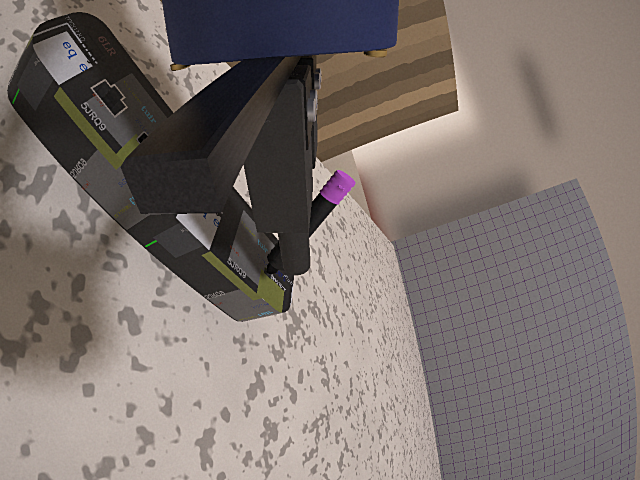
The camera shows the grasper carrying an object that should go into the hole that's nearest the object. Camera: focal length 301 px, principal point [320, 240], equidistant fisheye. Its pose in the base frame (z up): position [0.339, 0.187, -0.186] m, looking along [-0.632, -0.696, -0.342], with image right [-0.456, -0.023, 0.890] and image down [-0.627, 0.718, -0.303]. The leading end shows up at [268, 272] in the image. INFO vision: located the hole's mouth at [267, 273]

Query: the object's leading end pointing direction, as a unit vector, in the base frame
[-0.46, 0.15, -0.88]
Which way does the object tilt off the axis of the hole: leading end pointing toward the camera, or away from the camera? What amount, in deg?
away, 14°
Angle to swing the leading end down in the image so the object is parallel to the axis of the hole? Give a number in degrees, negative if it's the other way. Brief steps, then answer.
Leading end at [268, 272]
50 mm back along its center line: [338, 185]
If it were straight, that would be at [379, 237]
The difference has a component of 59.2 px up in the image
At about 2.76 px/mm, that's 59.2 / 2.76 = 21.4 mm
Its rear end leans asin(21.4 / 50) = 25° that way, so its leading end points down in the image
So: -25
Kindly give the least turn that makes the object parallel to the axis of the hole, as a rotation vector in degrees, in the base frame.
[-9, -27, 0]
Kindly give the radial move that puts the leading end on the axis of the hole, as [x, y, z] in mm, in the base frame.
[-0.1, 0.0, 0.0]
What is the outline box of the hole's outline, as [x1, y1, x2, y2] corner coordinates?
[263, 266, 271, 279]
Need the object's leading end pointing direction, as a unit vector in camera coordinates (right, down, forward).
[-0.57, 0.66, 0.48]
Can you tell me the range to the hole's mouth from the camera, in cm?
13.1 cm
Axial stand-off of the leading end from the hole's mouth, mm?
0.7 mm
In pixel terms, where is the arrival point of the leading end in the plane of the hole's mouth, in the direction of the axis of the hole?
[267, 272]
